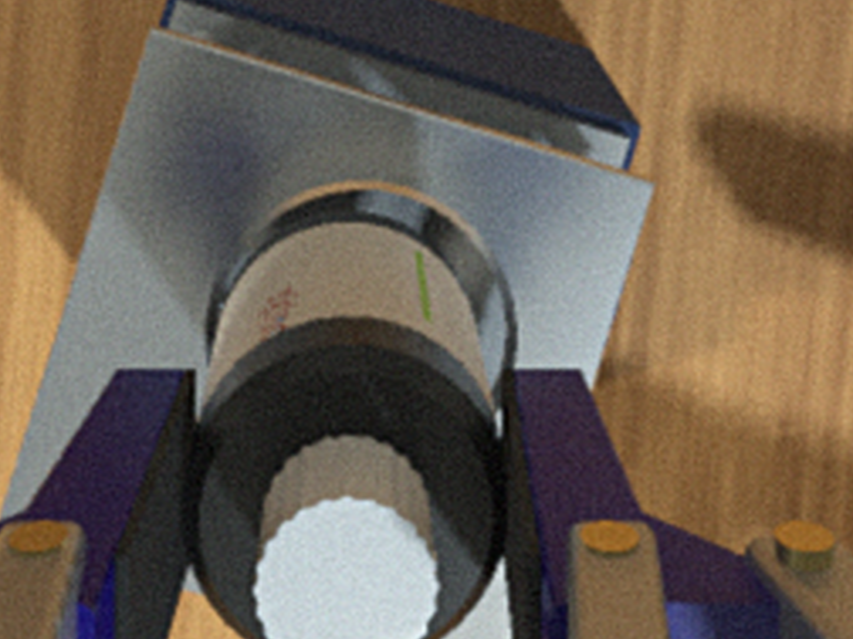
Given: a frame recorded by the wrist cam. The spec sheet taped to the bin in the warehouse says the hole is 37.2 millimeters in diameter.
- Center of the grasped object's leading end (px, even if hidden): [347, 331]
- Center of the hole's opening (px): [361, 337]
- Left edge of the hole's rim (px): [216, 324]
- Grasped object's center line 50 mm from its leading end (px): [346, 537]
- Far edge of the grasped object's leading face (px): [337, 441]
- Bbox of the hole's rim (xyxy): [216, 192, 505, 481]
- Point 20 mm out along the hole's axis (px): [356, 405]
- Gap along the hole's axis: 2 mm
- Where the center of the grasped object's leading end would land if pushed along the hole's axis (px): [347, 326]

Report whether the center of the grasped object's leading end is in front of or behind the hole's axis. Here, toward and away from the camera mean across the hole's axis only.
In front

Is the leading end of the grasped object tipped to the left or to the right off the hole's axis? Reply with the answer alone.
Left

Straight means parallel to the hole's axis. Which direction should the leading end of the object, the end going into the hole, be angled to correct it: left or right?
right
